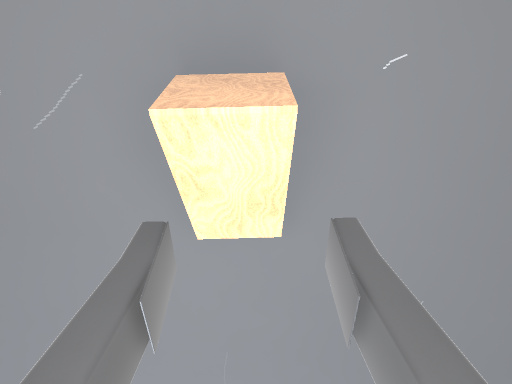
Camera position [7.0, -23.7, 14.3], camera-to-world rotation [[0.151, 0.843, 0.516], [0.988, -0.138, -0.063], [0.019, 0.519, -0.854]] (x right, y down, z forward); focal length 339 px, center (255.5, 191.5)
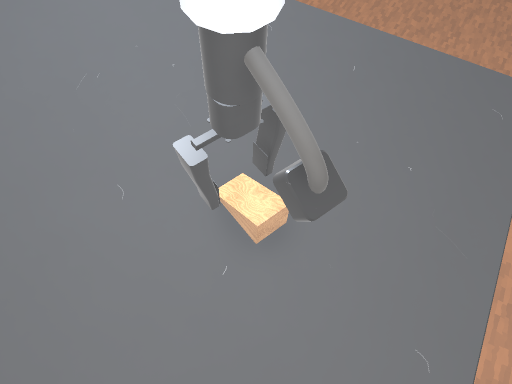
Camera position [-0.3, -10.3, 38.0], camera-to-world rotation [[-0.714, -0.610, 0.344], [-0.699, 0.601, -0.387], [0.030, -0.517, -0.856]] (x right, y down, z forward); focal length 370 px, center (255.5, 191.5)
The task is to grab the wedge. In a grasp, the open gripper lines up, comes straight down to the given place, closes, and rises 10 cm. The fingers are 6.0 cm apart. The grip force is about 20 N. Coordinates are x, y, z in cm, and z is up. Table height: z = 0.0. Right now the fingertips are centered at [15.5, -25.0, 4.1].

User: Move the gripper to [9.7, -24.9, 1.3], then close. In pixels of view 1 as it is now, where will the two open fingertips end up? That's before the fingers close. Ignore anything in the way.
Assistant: [147, 75] and [309, 73]

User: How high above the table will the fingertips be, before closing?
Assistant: 1.3 cm

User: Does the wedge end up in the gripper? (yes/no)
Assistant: yes

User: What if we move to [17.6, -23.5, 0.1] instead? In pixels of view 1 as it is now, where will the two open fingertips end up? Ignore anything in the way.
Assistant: [227, 221] and [342, 219]

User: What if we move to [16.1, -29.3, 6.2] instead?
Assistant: [47, 313] and [217, 309]
